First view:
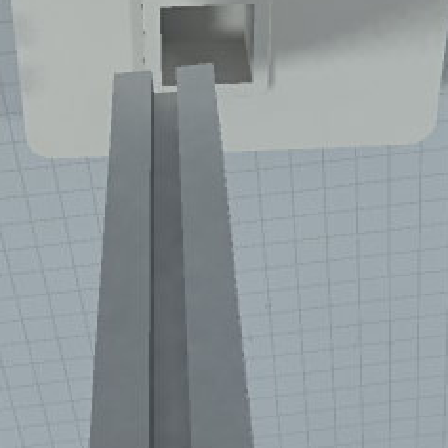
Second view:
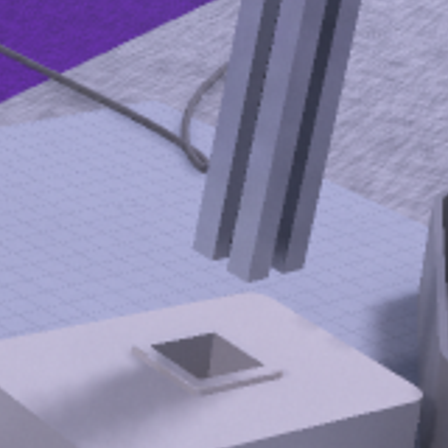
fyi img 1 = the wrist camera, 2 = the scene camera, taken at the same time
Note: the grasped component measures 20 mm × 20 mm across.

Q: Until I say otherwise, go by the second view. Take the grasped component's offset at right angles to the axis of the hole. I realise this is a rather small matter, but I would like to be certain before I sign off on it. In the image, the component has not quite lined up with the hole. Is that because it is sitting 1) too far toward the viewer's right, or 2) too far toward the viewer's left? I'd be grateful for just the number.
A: 1
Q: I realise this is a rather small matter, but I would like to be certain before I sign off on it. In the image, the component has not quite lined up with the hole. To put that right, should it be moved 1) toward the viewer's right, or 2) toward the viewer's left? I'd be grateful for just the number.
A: 2
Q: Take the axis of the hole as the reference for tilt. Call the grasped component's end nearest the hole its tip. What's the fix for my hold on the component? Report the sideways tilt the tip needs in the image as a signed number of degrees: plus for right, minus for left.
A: 3°
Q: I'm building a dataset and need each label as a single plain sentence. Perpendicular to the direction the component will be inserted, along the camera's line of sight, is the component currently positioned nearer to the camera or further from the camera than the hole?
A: It is positioned further from the camera.
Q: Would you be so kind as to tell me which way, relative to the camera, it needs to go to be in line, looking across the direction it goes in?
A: Toward the camera
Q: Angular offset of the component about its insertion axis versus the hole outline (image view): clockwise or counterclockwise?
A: counterclockwise
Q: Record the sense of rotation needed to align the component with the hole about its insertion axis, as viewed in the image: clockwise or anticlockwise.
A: clockwise
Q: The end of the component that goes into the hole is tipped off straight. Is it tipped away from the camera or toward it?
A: away
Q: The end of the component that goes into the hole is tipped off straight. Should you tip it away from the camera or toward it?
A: toward
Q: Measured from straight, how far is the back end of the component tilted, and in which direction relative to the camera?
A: 2°, toward the camera
